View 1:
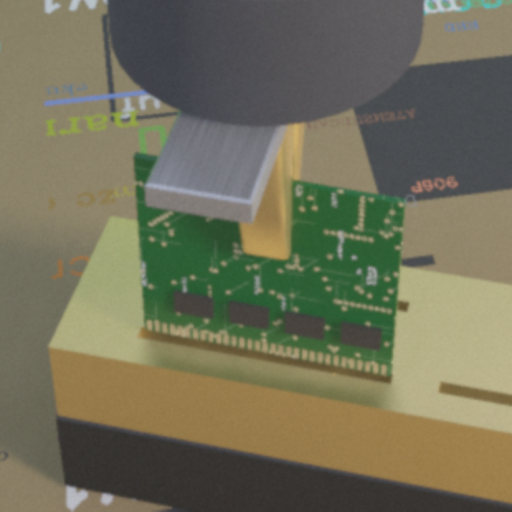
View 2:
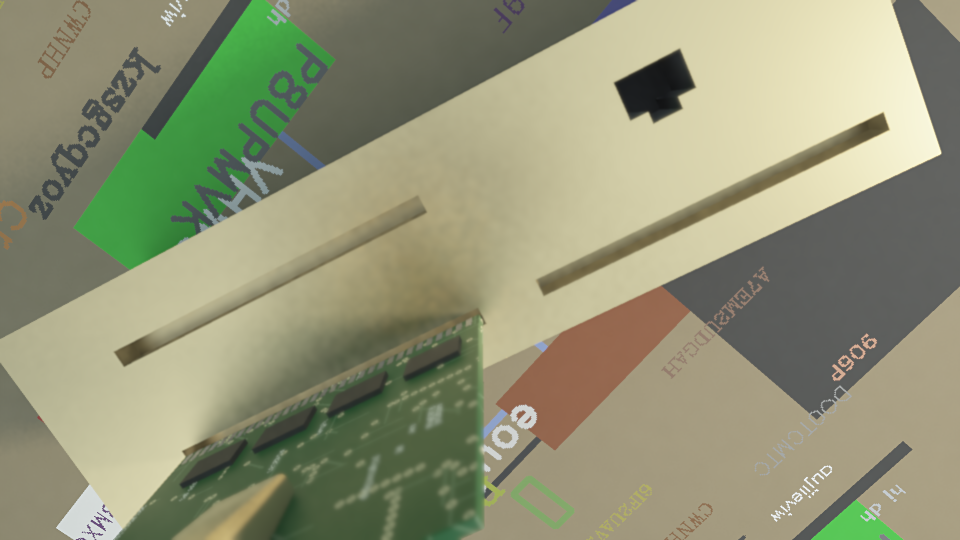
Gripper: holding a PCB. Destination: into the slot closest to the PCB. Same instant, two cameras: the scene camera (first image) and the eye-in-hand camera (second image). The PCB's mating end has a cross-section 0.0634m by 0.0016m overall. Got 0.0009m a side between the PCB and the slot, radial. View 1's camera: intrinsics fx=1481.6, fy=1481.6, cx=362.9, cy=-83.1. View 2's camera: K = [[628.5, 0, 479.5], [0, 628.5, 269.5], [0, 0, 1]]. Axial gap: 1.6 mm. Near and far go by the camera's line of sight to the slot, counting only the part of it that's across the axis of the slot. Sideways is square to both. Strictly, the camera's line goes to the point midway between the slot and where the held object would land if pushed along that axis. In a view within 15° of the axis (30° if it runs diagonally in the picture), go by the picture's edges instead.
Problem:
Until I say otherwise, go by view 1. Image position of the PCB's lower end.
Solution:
[267, 350]
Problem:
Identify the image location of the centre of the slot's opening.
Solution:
[264, 354]
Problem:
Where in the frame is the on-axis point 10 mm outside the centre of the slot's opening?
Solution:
[263, 328]
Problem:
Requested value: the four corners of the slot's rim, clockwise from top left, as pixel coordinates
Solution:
[141, 326], [393, 372], [390, 384], [137, 337]
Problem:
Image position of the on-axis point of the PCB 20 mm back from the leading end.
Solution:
[267, 296]
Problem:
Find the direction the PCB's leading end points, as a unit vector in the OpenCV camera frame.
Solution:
[-0.04, 0.83, 0.56]
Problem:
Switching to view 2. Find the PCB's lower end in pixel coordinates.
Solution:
[330, 390]
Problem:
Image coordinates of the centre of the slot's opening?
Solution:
[329, 389]
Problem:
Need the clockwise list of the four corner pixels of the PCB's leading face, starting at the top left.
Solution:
[191, 453], [473, 316], [477, 323], [195, 460]
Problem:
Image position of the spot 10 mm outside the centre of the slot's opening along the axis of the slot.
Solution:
[315, 413]
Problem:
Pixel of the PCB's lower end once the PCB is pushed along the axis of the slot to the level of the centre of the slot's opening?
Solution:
[332, 386]
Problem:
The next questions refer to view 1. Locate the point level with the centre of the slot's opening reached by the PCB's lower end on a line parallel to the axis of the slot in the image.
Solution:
[267, 355]
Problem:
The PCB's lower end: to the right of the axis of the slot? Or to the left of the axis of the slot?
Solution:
Right
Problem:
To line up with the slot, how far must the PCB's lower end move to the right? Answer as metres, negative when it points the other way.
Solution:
-0.0008
